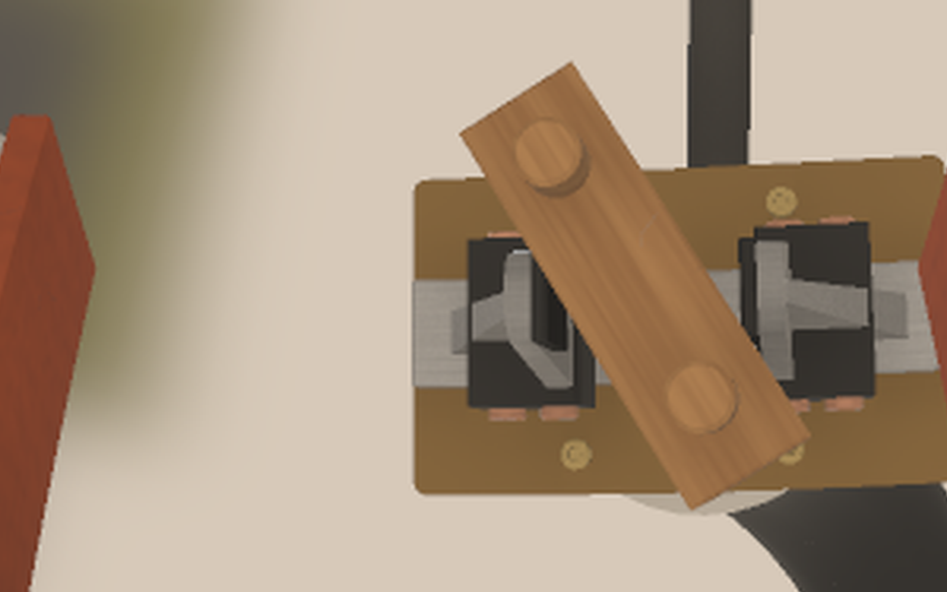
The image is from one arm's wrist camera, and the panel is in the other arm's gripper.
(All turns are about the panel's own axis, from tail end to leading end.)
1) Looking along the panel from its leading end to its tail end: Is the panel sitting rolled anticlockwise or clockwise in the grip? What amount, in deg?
31° anticlockwise

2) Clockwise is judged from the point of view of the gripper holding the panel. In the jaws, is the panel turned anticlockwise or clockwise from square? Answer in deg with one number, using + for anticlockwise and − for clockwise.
-31

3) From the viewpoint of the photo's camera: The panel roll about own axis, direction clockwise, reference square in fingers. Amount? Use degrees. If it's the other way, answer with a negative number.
-31
